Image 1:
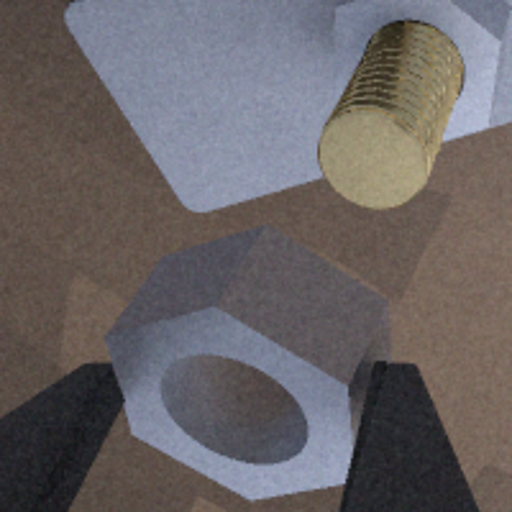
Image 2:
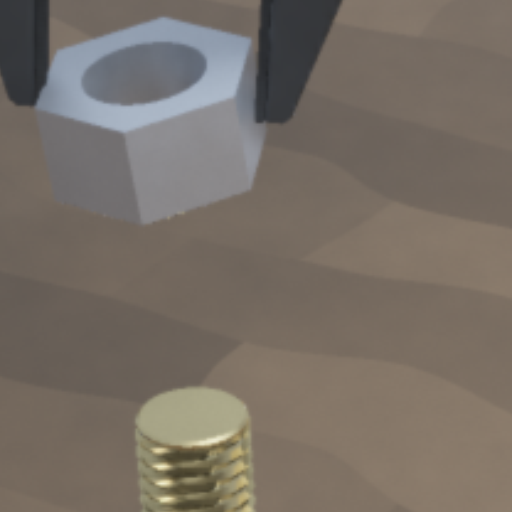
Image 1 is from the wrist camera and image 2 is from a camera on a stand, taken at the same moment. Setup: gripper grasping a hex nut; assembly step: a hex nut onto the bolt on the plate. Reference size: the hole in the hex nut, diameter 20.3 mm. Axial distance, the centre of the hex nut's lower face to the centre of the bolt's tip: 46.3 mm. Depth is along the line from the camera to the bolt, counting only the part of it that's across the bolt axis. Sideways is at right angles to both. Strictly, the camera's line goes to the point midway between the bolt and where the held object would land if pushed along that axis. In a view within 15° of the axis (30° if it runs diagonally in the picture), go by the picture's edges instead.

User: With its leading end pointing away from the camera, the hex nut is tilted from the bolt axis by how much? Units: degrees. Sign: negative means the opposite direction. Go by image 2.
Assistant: +3.4

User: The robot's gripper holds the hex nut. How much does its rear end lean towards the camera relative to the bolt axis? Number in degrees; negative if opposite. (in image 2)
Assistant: +3.4

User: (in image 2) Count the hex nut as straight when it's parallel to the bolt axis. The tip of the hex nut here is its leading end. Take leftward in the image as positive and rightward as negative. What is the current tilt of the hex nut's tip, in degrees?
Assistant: -6.0°

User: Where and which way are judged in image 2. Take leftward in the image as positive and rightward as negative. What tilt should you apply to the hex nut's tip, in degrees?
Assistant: 6.0°

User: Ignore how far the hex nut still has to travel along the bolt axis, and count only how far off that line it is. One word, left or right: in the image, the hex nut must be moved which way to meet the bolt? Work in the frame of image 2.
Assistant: right

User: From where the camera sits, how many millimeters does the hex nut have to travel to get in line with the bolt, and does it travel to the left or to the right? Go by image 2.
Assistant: 2 mm, to the right
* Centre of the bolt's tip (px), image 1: (371,163)
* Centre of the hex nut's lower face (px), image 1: (282,327)
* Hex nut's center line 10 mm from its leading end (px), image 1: (254,375)
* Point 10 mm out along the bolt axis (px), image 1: (357,193)
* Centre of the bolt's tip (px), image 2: (192,414)
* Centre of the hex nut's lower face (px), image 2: (161,166)
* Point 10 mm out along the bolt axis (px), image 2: (188,362)
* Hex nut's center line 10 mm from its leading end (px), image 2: (151,112)
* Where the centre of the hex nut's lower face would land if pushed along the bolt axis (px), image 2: (179,414)
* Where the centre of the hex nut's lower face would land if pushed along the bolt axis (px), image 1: (359,162)

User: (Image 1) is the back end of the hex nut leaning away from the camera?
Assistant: yes

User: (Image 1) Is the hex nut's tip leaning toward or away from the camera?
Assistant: It's leaning toward the camera.
